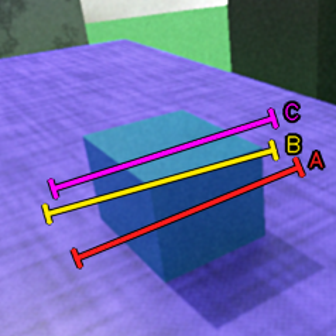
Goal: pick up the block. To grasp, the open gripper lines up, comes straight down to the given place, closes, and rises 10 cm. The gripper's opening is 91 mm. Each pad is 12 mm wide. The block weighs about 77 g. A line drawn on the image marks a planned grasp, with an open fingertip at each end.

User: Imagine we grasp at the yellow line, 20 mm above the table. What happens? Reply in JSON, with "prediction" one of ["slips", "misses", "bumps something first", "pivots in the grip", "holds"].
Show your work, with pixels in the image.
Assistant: Open fingertips: [47, 214] and [273, 150]
Way in: clear.
The fingers overlap it by 16 mm from their tips.
Width at the pads: 43 mm
Once gripped, the pads press on it about 5° from head-on.
Weight: about 77 g
Center of mass: [174, 186], 3 mm horizontally from the middle of where it's gripped
The pads can hold that.
Answer: {"prediction": "holds"}
